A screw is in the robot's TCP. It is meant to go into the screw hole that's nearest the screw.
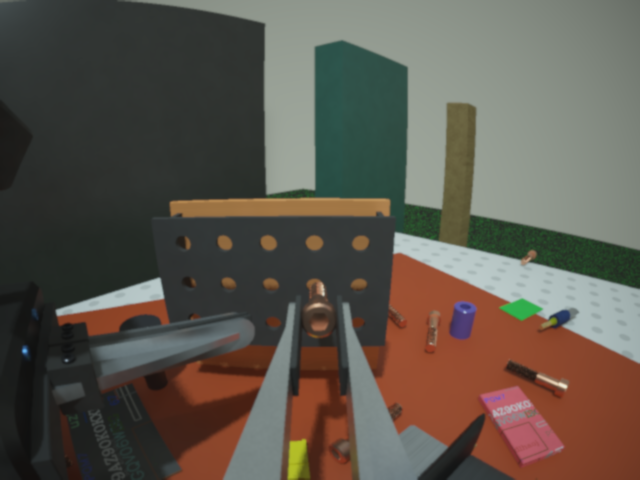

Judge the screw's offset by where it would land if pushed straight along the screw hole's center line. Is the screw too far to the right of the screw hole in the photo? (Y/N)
Y

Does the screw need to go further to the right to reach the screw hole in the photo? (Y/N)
N

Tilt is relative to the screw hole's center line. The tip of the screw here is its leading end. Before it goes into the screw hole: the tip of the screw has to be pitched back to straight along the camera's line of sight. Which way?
Toward the lens

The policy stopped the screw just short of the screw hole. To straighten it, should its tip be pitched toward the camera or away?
Its tip should be pitched toward the camera.

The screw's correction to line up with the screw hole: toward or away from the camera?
Away

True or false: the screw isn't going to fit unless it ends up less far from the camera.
False
